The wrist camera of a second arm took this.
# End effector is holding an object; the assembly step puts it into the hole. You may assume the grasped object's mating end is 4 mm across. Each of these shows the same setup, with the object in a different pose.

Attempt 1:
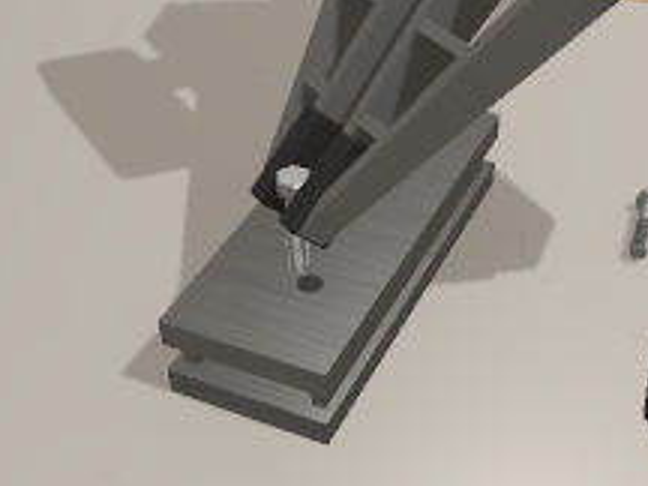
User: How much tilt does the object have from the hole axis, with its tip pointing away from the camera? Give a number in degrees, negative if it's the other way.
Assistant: 0
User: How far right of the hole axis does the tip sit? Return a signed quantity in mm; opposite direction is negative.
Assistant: -2
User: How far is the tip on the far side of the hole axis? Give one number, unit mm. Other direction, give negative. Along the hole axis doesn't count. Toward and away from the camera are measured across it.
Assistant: +4
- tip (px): (298, 267)
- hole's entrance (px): (310, 283)
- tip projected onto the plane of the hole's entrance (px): (298, 271)
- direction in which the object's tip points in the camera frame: [0.01, 0.66, 0.75]

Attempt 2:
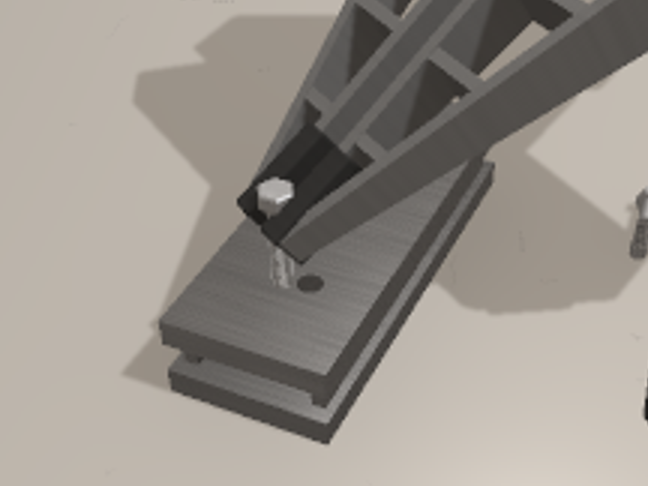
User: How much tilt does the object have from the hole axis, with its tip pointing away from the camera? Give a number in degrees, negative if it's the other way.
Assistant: +1
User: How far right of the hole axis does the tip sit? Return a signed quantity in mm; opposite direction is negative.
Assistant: -5
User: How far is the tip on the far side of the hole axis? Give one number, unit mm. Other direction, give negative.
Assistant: -4
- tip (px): (282, 282)
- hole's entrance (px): (310, 283)
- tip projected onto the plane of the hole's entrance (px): (284, 297)
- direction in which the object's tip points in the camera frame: [0.01, 0.66, 0.75]

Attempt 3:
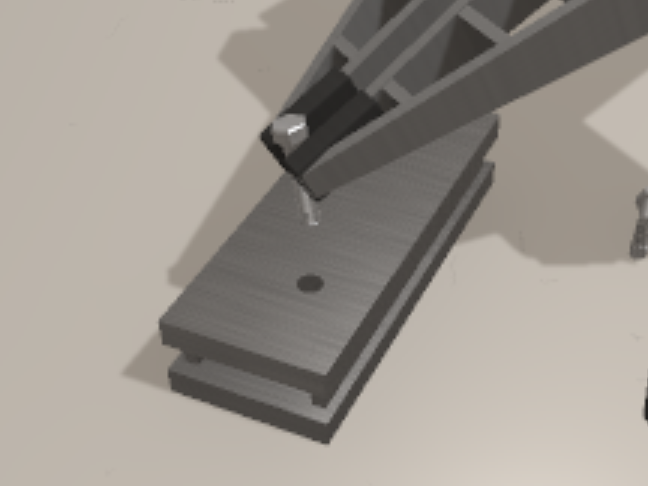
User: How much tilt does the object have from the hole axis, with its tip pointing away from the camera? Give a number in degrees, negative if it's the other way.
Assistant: -5
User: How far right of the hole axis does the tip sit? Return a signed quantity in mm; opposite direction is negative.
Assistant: +1
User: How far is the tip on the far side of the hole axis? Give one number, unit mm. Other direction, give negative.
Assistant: +10
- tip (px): (311, 221)
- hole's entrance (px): (310, 283)
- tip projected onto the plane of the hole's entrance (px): (312, 250)
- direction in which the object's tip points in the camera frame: [0.17, 0.71, 0.68]

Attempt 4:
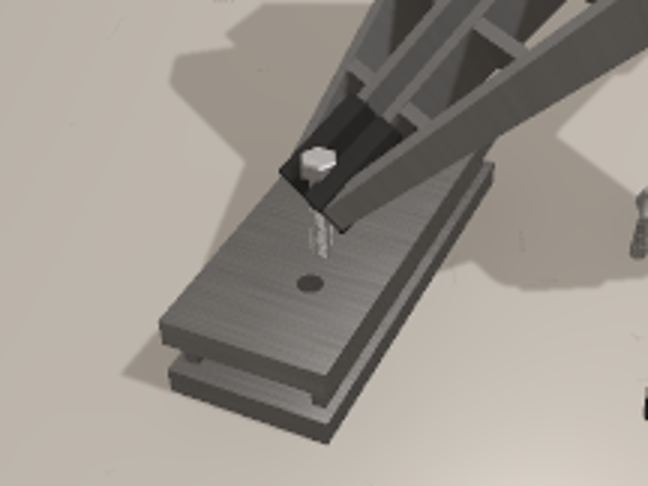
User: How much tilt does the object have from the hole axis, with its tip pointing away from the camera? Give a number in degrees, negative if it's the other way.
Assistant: 0
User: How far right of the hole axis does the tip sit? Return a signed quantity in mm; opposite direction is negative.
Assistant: +2
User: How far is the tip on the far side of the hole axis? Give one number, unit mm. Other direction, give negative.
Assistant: +1
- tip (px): (321, 252)
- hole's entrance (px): (310, 283)
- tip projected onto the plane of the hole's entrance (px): (322, 278)
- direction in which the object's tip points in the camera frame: [0.00, 0.66, 0.75]

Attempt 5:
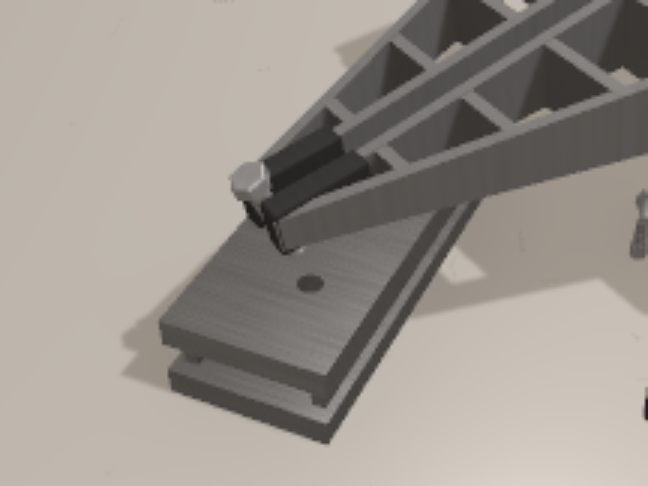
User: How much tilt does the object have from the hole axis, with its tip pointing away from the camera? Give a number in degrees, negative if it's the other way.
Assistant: +12
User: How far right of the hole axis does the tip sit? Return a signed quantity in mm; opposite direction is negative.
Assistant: -2
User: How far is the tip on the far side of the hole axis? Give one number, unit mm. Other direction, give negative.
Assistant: -3
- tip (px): (297, 249)
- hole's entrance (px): (310, 283)
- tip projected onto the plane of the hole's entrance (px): (299, 296)
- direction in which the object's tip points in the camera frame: [0.35, 0.44, 0.82]

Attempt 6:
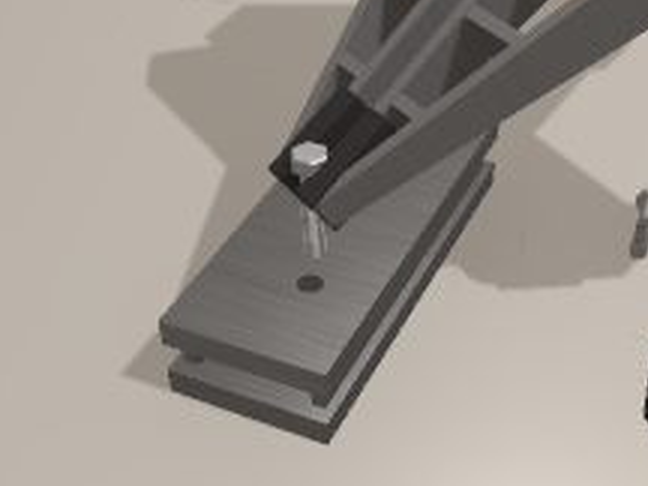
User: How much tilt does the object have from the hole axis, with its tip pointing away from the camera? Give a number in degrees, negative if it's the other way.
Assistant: -1
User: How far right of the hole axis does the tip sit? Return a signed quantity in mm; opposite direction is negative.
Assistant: +1
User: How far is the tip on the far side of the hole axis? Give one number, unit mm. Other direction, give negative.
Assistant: -3
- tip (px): (314, 252)
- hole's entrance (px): (310, 283)
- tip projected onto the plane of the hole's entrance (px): (316, 292)
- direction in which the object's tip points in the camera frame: [0.02, 0.68, 0.73]

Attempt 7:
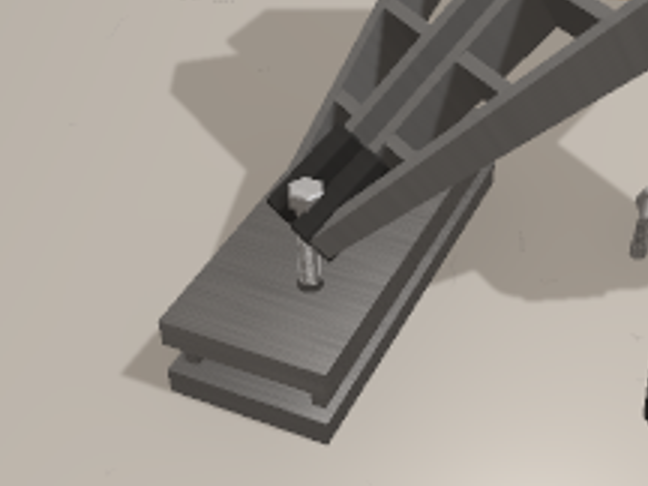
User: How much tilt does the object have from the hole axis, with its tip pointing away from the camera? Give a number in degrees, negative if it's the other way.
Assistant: 0
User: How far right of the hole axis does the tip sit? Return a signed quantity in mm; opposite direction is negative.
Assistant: 0
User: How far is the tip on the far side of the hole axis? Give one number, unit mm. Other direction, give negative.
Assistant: 0
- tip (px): (309, 279)
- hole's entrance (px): (310, 283)
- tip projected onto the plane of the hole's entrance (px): (310, 283)
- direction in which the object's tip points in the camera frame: [0.00, 0.66, 0.75]

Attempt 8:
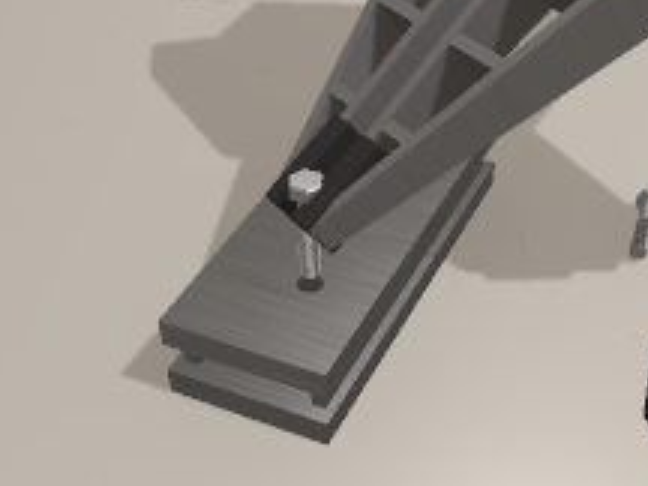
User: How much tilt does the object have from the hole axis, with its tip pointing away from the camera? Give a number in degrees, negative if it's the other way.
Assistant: 0
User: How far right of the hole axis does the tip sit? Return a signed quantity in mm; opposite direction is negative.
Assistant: 0
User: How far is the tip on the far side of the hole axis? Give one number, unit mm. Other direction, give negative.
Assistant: 0
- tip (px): (310, 272)
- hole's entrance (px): (310, 283)
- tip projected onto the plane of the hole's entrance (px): (310, 283)
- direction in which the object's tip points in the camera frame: [0.00, 0.66, 0.75]
